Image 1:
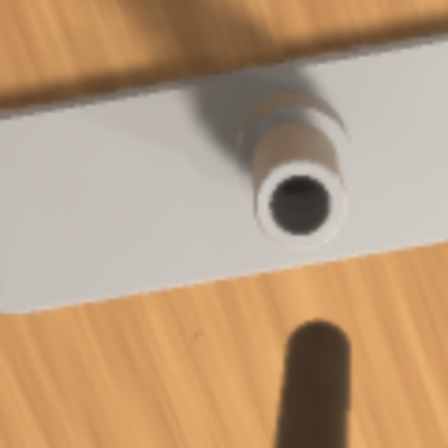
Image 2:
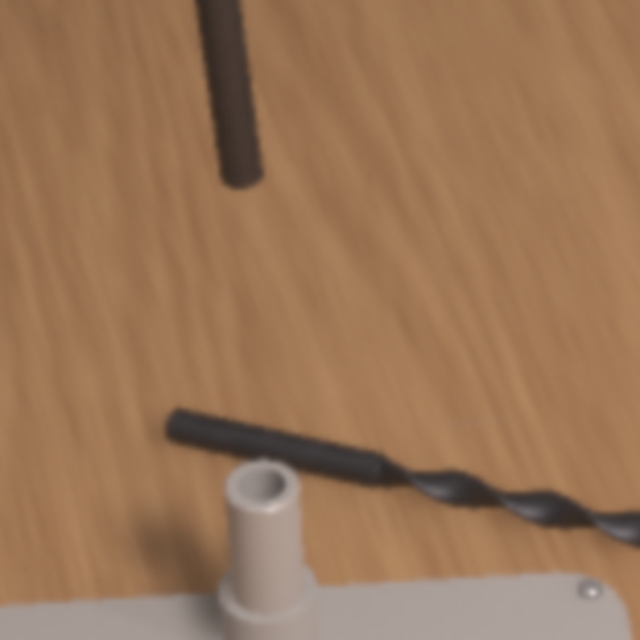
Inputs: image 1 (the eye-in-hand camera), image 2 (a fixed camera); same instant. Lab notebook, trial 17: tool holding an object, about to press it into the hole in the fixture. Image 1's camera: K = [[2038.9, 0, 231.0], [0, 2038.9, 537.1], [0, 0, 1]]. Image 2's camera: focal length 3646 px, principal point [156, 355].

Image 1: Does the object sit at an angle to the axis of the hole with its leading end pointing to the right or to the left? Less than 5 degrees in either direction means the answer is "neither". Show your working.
Leading end at [318, 349]
20 mm back along its center line: [313, 418]
If it were straight, that would be at [327, 418]
The difference has a component of 14.0 px to the left
At about 11.35 px/mm, that's 14.0 / 11.35 = 1.2 mm
Its rear end leans asin(1.2 / 20) = 3° that way, so its leading end points to the right
Answer: neither
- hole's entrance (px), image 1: [300, 205]
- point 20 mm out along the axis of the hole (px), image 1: [305, 247]
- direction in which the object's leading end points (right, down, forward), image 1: [0.06, -0.39, 0.92]
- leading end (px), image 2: [242, 179]
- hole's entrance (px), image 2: [261, 484]
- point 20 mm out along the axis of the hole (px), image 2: [255, 387]
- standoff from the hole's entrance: 59.7 mm
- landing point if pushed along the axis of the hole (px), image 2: [261, 482]
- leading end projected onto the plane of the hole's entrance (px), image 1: [299, 202]
